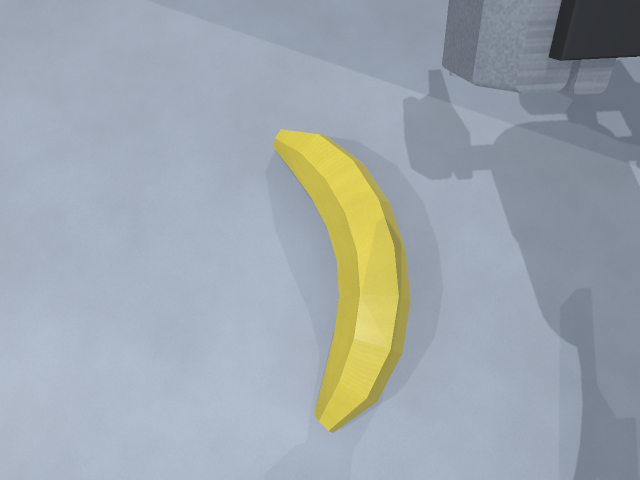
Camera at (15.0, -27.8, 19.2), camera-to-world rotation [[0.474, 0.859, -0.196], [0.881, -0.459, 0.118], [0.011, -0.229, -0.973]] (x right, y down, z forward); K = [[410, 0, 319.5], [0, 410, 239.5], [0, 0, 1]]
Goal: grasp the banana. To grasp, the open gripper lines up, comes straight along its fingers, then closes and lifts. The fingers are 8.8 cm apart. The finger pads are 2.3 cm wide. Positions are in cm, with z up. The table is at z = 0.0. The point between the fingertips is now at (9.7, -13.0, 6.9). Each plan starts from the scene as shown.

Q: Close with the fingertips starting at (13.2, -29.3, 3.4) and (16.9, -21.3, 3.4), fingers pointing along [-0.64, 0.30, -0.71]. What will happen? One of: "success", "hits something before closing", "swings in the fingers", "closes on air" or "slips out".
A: slips out

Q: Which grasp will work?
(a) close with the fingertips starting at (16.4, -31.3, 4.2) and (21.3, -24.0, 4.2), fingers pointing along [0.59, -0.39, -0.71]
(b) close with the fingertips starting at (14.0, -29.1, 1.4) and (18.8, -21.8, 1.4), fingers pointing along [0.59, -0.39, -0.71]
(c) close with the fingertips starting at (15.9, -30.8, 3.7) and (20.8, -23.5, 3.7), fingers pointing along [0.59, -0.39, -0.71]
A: (b)

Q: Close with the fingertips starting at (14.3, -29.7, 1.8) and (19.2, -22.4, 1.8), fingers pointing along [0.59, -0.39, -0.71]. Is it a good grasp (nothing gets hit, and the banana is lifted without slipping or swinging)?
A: Yes.

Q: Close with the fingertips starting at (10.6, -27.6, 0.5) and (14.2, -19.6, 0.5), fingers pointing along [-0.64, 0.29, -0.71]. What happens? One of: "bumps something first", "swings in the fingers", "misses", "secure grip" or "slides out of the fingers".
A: bumps something first

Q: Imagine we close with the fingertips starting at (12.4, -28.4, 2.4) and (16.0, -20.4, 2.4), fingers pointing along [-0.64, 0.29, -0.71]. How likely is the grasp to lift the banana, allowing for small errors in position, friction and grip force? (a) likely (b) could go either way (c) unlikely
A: b
